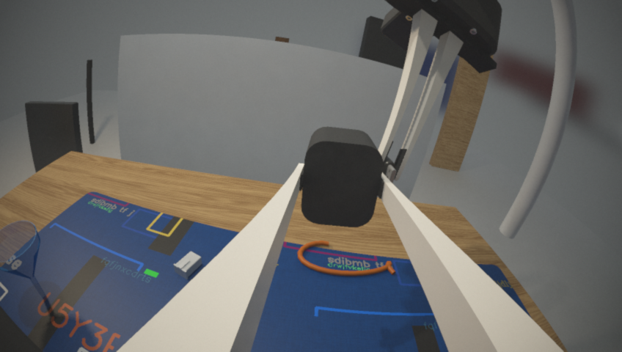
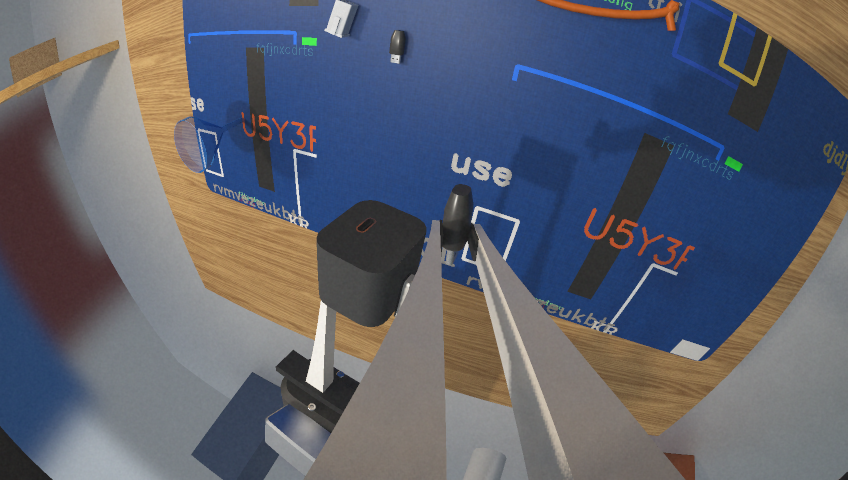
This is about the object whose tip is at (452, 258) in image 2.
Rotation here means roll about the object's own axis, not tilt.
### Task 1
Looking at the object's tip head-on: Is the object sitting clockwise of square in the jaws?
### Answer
no

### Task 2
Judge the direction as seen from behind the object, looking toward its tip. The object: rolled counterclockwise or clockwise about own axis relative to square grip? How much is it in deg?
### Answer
clockwise, 18.0°
